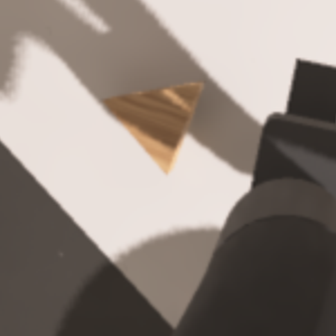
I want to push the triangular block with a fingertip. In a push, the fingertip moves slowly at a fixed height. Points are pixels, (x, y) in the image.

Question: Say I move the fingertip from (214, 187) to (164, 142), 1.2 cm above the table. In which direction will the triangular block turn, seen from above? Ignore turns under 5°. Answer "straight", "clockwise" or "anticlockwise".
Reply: clockwise
